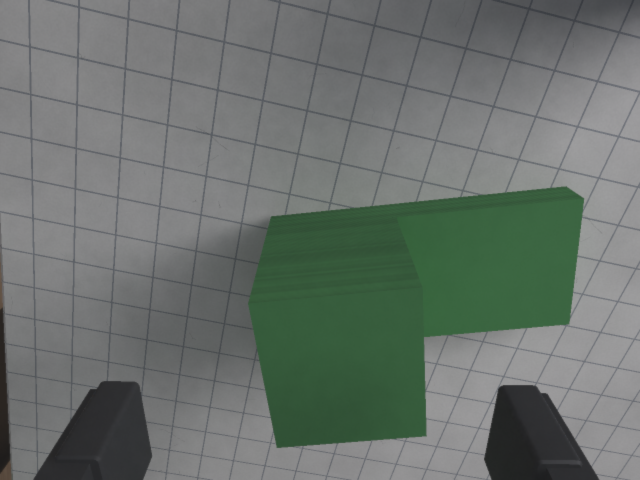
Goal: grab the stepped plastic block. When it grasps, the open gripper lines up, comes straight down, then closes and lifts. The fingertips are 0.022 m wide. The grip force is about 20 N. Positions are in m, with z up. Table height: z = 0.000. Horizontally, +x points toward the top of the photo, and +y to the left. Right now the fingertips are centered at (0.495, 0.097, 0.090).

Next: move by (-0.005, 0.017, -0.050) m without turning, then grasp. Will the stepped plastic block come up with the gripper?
No
